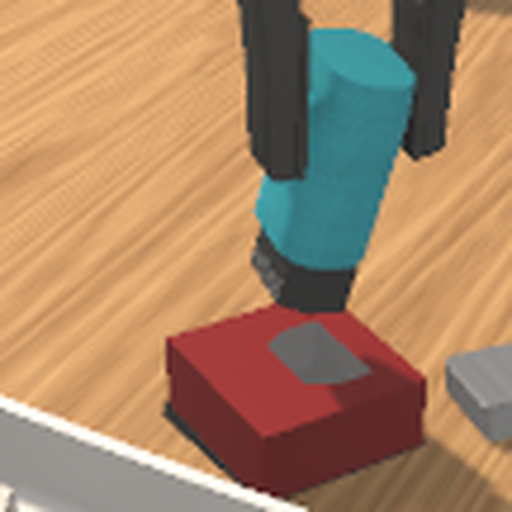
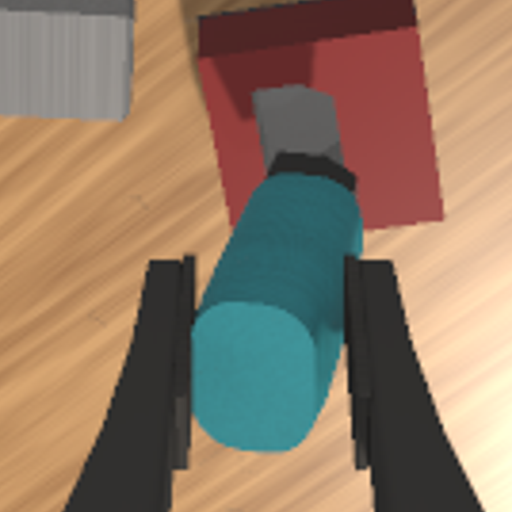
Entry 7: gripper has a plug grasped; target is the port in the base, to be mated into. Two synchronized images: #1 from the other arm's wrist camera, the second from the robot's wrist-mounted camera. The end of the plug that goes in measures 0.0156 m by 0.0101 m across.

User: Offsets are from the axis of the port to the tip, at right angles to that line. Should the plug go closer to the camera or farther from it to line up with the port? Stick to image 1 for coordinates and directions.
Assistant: Closer

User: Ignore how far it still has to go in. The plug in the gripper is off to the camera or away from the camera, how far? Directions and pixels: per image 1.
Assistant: Away from the camera, 3.1 mm.

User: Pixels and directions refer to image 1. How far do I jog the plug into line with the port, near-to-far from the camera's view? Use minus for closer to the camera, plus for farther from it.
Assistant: -3.1 mm

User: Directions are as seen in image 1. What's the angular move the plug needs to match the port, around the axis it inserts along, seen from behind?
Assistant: 9.4 degrees counterclockwise

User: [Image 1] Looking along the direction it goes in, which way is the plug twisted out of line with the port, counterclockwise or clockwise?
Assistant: It's twisted 9.4° clockwise out of line.

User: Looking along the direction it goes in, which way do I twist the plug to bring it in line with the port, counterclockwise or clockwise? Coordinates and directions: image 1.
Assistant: Twist it 9.4° counterclockwise.

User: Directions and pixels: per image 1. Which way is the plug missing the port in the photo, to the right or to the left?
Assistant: It's missing it to the left.

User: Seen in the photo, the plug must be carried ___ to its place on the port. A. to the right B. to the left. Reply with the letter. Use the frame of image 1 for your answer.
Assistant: A

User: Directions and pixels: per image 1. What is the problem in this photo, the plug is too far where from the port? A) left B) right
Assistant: A

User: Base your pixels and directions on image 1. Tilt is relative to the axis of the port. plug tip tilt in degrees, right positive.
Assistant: -12.9
